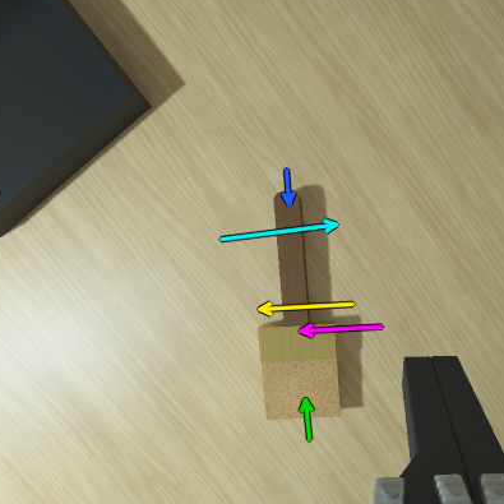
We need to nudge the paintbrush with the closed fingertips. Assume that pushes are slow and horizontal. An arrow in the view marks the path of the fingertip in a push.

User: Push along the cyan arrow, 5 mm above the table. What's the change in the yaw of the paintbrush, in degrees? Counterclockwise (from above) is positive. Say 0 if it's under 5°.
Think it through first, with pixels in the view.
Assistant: The push goes from [221, 239] to [336, 224].
In the view, it goes mostly right.
The center of mass is at [298, 332].
The push's line passes above the center of mass.
Pushing right, above the center of mass, turns it clockwise.
Answer: -29
